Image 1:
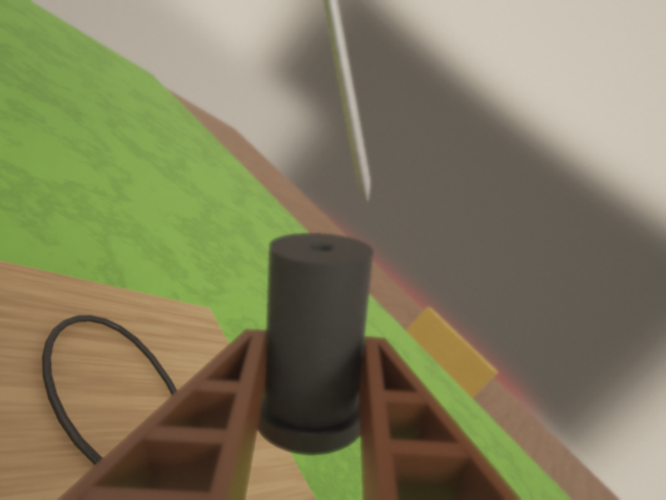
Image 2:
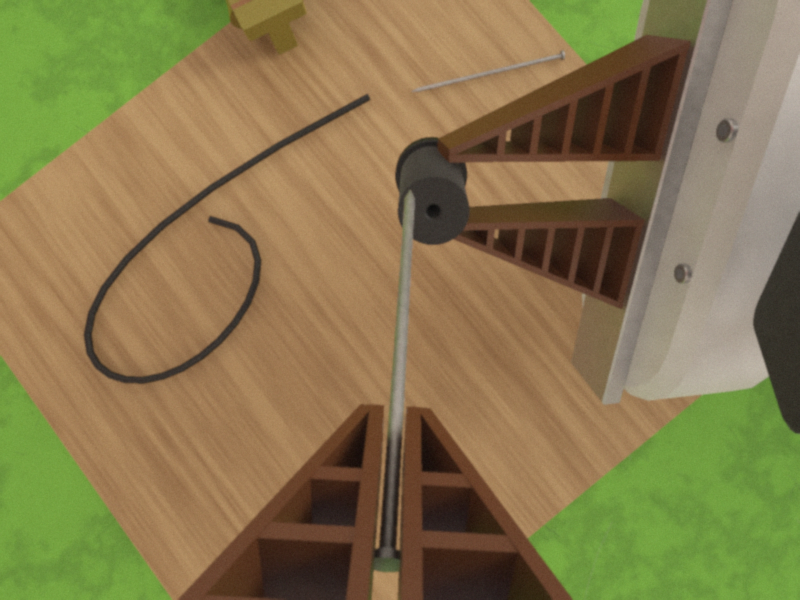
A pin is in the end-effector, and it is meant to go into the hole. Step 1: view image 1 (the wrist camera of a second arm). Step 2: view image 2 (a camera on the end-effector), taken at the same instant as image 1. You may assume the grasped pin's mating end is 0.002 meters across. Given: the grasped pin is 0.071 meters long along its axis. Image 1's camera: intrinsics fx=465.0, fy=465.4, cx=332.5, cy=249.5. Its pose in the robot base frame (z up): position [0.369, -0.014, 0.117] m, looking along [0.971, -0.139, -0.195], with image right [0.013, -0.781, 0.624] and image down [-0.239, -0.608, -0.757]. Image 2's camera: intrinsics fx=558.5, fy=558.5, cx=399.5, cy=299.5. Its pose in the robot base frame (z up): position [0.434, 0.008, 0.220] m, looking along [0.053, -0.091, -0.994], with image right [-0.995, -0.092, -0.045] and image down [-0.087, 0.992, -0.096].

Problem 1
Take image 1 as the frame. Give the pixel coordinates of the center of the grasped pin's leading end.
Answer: [367, 200]

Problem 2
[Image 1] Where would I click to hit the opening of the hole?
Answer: [321, 246]

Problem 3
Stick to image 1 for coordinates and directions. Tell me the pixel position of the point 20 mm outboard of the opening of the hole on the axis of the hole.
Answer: [331, 104]

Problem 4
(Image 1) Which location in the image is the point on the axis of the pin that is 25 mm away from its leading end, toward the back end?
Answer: [335, 26]

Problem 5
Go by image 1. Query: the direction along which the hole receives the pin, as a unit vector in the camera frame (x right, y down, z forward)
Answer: [-0.07, 0.95, 0.30]

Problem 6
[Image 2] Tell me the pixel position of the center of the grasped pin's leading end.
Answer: [410, 190]

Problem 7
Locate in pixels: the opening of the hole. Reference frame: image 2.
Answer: [433, 212]

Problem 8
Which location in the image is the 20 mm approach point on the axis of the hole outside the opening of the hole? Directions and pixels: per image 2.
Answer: [436, 250]

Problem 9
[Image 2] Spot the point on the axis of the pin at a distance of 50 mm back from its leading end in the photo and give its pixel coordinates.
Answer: [396, 400]

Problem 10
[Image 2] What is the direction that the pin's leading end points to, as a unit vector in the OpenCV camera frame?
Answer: [0.05, -0.70, 0.71]

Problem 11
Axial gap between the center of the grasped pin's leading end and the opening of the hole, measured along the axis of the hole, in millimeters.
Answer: 6 mm

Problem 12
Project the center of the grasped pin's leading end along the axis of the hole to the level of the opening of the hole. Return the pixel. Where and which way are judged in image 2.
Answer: [410, 181]

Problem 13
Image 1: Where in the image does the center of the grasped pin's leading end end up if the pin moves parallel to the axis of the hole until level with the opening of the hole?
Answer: [363, 240]

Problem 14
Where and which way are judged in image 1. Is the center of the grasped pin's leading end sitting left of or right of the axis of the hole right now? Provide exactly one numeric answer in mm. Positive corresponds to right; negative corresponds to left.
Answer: 6

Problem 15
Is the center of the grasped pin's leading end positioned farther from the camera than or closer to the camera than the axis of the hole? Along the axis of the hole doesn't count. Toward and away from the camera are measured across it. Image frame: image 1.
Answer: Farther

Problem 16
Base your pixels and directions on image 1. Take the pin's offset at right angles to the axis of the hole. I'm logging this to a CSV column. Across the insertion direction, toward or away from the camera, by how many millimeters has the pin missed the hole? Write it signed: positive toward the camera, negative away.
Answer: -5

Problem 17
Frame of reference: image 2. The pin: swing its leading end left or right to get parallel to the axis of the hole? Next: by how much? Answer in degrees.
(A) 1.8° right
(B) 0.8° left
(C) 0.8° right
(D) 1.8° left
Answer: D

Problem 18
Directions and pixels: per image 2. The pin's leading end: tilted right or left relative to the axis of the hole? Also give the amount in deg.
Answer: Right, 1.8°

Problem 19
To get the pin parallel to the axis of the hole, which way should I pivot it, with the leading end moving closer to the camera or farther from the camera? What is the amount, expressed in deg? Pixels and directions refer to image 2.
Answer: Farther, 15.6°

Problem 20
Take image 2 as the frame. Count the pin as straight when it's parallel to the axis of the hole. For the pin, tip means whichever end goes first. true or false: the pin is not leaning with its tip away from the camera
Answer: true

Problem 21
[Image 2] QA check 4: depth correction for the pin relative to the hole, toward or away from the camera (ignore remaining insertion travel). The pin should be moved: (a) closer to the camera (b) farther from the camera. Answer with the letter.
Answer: b

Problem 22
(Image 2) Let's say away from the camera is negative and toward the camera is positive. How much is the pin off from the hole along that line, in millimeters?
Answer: +7 mm
